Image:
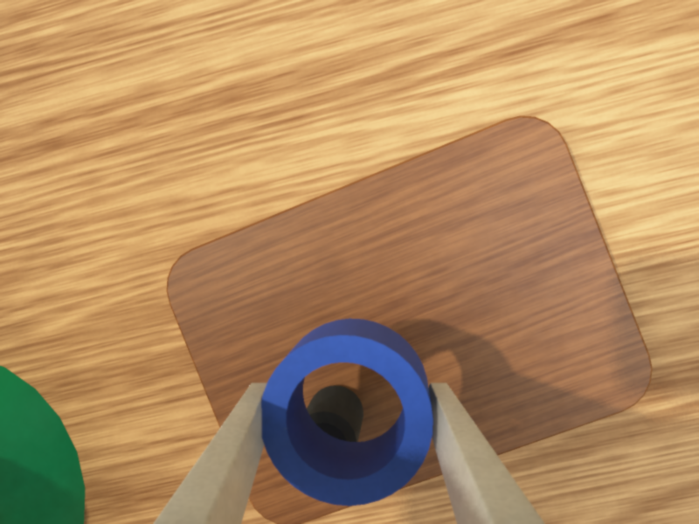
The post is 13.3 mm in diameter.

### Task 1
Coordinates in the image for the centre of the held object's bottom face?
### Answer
(353,392)
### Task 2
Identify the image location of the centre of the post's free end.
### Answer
(323,446)
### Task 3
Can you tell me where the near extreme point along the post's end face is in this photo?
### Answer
(330,424)
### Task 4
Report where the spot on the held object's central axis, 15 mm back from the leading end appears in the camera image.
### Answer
(346,417)
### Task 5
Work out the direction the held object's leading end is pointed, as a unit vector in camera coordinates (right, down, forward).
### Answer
[0.09, -0.06, 0.99]
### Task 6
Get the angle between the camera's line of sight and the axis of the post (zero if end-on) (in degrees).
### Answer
22°
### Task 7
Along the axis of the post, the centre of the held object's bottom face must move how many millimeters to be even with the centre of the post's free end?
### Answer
4.3 mm
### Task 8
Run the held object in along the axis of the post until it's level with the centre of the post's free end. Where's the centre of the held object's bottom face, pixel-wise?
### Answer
(355,385)
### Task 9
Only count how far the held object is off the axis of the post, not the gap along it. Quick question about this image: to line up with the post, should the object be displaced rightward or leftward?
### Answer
It should be displaced leftward.
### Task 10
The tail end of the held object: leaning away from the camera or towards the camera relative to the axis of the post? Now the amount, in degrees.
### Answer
away, 1°
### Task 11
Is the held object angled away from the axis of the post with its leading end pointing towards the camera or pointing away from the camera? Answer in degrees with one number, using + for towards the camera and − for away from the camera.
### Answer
+1
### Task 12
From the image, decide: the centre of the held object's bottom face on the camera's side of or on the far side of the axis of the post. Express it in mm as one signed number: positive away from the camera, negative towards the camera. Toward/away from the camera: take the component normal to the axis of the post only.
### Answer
-14.0
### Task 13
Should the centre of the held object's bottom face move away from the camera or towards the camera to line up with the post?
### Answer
away
